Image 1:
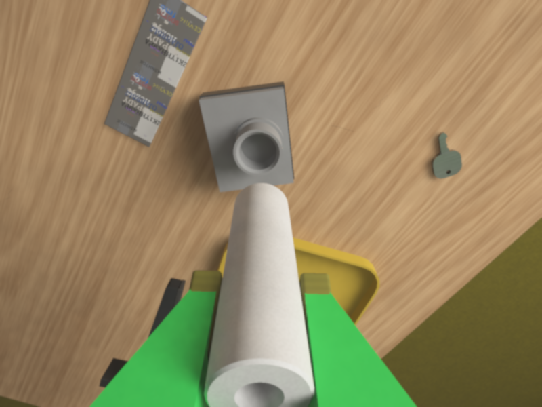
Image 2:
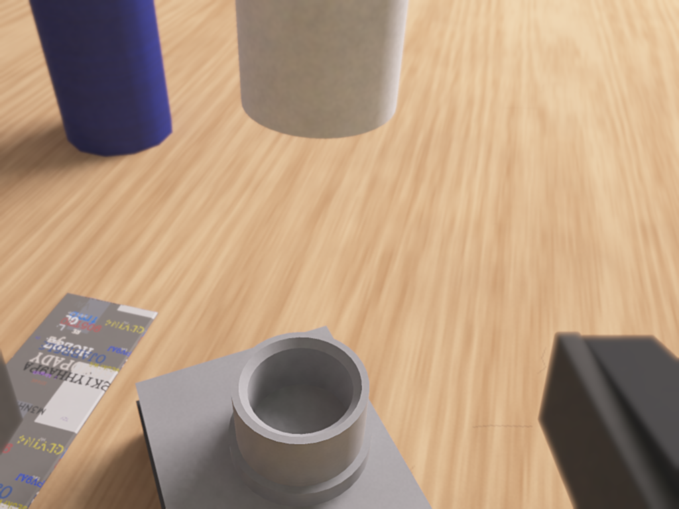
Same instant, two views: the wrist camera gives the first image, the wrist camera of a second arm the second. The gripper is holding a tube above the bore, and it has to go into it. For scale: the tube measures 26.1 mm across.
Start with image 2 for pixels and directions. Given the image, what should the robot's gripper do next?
Move the tube 3.2 mm left and 0.6 mm toward the camera. Then slide it straight in.
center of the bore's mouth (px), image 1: (257, 153)
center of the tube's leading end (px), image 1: (261, 207)
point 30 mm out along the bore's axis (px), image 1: (256, 170)
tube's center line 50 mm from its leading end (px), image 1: (260, 277)
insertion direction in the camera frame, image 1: [-0.02, -0.46, 0.89]
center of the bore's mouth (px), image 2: (300, 383)
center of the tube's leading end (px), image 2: (319, 100)
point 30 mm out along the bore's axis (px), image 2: (300, 296)
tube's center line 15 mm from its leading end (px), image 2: (321, 9)
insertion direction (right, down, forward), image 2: [-0.04, 0.76, 0.65]
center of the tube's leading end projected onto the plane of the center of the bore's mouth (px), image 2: (313, 381)
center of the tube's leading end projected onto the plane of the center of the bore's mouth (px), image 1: (262, 153)

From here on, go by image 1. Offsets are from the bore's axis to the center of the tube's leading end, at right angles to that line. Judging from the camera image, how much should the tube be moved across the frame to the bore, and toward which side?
3.3 mm toward the left

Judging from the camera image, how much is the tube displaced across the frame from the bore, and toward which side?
3.3 mm toward the right
